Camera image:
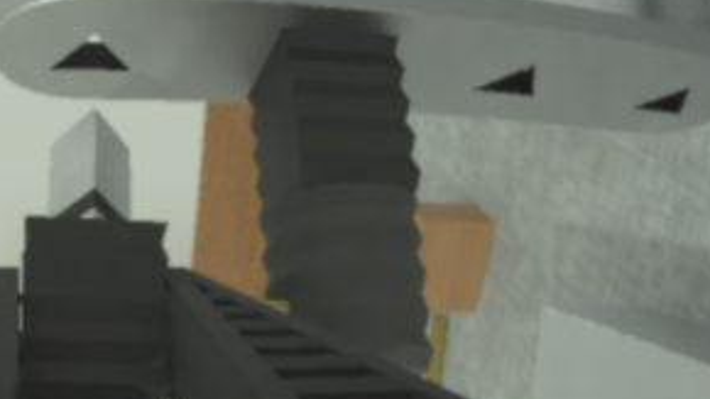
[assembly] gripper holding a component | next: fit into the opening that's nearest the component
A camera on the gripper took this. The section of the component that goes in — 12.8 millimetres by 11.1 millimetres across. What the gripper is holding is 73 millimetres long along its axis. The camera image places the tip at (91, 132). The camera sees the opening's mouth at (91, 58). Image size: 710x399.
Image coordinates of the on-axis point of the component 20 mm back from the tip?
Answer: (90, 247)

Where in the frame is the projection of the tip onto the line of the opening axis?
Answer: (93, 127)

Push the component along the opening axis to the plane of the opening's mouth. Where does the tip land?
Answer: (89, 64)

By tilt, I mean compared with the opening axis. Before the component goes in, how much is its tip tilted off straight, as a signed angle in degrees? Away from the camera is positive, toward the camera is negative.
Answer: +10°

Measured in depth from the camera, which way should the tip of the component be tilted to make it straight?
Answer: Toward the camera

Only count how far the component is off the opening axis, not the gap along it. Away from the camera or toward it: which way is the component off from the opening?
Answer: away

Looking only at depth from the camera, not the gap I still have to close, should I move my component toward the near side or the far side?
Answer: Toward the near side.
